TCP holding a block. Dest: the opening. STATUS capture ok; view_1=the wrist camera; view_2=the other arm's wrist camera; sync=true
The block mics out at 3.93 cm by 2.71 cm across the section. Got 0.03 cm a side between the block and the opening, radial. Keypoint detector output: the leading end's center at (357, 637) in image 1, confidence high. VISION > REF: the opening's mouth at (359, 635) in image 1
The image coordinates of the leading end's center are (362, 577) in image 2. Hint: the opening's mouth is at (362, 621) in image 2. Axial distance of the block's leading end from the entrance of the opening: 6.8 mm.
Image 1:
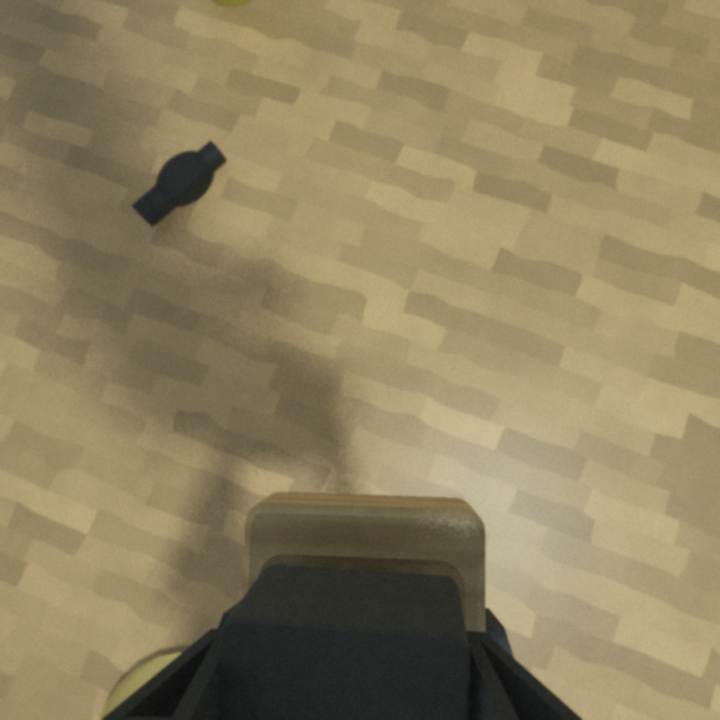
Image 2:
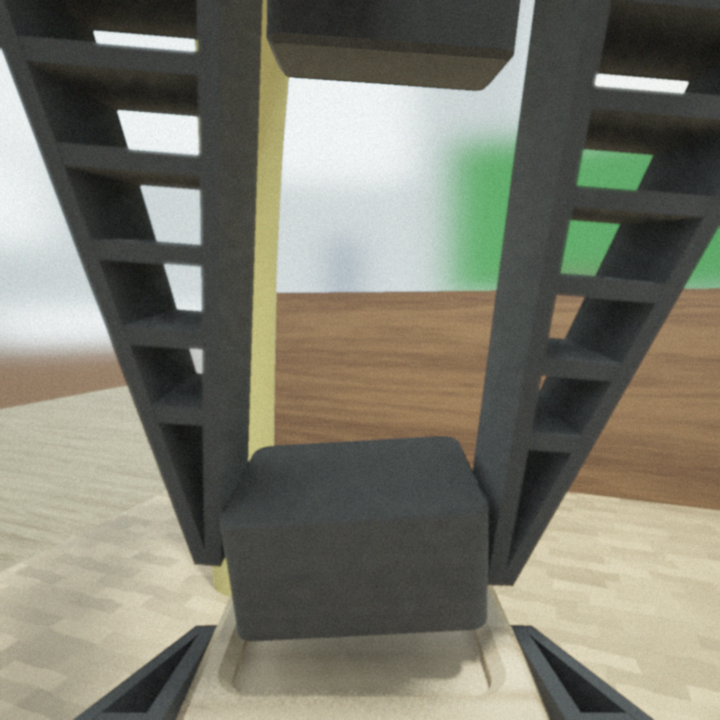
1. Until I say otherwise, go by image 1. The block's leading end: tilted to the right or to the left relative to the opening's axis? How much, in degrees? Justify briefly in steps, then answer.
Leading end at (357, 637)
20 mm back along its center line: (340, 711)
If it were straight, that would be at (348, 697)
The difference has a component of 6.0 px to the left
At about 6.46 px/mm, that's 6.0 / 6.46 = 0.9 mm
Its rear end leans asin(0.9 / 20) = 3° that way, so its leading end points to the right
So: Right, 3 deg
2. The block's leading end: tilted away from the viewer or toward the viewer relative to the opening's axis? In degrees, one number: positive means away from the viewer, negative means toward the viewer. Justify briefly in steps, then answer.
If it were straight, the block would be seen about 24° from end-on
It's seen about 31° from end-on
Its rear end leans 31 - 24 = 7° away from the viewer, so its leading end points toward the viewer
So: -7
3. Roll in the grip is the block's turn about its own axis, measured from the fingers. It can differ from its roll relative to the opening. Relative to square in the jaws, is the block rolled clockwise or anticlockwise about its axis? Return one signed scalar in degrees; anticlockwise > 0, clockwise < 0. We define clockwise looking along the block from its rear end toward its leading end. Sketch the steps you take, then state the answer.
Across its leading end, its midline runs from (262, 629) to (456, 645)
Square in the fingers, that would run from (262, 628) to (456, 646)
So it's rolled about 1° anticlockwise
So: 1
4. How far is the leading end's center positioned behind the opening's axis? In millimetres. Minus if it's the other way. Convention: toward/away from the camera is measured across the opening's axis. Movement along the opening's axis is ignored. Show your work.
Image 1: leading end at (357, 637), opening at (359, 635)
Image 2: leading end at (362, 577), opening at (362, 621)
Let g be the gap along the axis, d the offset away from image 1's camera, and s the offset to the right in image 1
s ≈ -0.4 mm
In image 1 it looks 0.4 mm out along the axis: 0.41 g + 0.91 d = 0.4
In image 2 it looks 7.0 mm out along the axis: 0.8 g - 0.6 d - 0.08 s = 7.0
Solving: g = 6.8 mm, d = -2.6 mm
So: -2.6
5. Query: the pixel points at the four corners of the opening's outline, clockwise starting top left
(268, 563), (455, 570), (454, 711), (262, 699)
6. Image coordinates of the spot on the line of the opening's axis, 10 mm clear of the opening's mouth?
(355, 659)
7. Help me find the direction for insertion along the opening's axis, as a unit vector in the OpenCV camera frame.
[0.06, 0.09, 0.99]
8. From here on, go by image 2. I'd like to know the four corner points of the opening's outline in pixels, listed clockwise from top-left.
(264, 575), (460, 575), (497, 685), (225, 685)
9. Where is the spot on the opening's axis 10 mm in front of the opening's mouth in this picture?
(362, 568)
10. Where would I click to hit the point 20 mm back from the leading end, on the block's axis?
(354, 475)
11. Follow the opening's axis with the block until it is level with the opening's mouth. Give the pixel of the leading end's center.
(362, 611)
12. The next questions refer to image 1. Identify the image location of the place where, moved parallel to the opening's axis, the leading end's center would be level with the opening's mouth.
(359, 622)
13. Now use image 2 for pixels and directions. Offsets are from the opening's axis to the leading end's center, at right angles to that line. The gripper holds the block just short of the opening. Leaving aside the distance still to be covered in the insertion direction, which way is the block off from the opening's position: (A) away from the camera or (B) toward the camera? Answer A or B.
A
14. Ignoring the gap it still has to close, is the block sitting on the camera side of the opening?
No
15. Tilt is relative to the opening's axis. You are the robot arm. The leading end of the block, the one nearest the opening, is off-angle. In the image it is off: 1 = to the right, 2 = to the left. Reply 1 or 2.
1
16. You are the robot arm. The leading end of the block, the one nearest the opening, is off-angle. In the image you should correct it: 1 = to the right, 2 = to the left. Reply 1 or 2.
2
